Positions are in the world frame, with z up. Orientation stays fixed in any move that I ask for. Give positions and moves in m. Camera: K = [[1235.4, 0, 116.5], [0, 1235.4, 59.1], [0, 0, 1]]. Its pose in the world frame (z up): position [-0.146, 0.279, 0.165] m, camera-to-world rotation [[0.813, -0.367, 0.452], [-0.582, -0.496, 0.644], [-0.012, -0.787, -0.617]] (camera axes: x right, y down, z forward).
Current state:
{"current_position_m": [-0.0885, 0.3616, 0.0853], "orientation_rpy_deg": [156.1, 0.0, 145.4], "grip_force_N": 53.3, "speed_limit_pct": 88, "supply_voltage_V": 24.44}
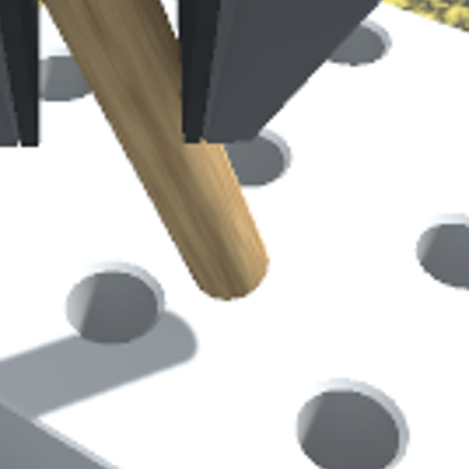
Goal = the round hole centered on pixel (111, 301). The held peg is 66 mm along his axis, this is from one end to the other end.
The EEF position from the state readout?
[-0.0885, 0.3616, 0.0853]
